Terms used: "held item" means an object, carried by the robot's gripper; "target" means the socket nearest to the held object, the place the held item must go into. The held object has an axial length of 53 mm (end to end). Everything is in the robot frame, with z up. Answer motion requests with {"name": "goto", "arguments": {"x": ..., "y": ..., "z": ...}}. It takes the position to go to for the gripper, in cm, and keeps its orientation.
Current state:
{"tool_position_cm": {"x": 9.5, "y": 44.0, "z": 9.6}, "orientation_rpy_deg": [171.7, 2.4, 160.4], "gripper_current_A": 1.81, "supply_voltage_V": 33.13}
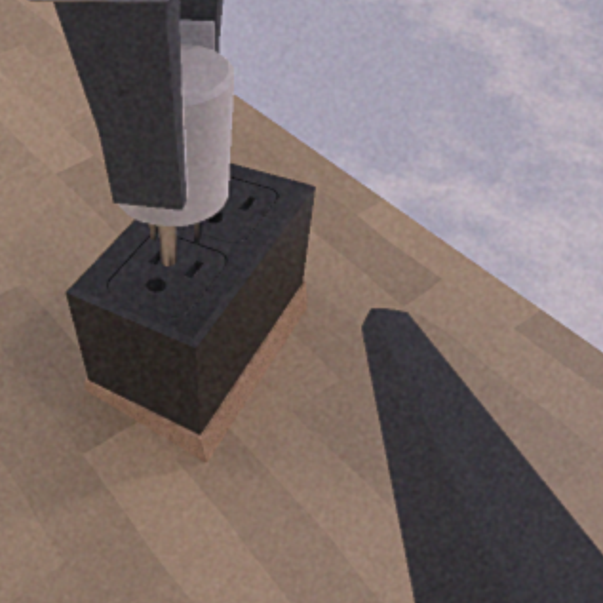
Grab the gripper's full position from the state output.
{"x": 9.5, "y": 44.0, "z": 9.6}
